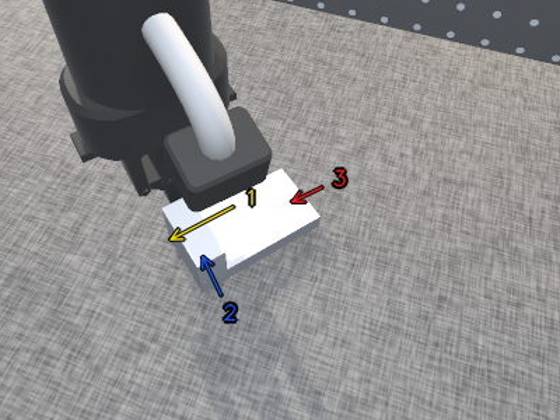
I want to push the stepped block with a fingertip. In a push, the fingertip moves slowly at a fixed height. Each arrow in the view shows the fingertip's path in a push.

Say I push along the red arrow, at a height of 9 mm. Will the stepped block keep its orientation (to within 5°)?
Yes.
